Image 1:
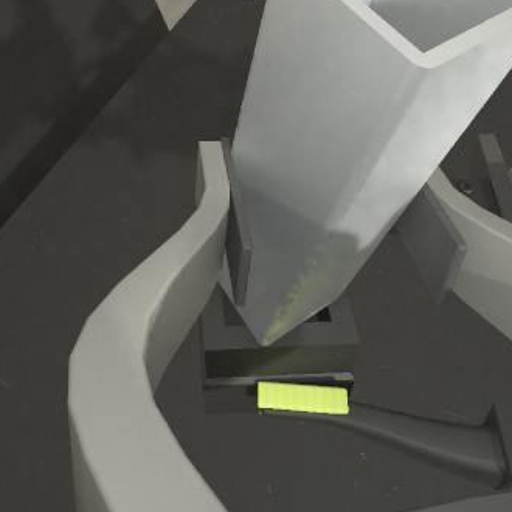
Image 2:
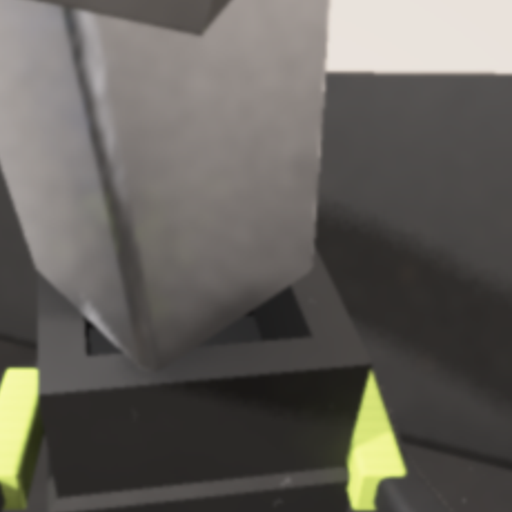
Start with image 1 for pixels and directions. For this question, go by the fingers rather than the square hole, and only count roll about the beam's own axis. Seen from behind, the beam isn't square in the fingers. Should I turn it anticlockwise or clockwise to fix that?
clockwise
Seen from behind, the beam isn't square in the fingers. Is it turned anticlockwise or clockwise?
anticlockwise
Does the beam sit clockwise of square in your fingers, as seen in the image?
No
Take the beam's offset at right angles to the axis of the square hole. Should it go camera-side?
No.
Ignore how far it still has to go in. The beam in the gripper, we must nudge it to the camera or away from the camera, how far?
Away from the camera, 2 mm.
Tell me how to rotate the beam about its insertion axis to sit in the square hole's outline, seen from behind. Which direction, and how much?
Clockwise, 30 degrees
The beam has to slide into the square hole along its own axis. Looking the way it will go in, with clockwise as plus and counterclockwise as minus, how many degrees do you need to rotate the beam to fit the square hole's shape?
+30°
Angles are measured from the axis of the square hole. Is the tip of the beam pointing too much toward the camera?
No
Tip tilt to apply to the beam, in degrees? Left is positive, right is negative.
-8°
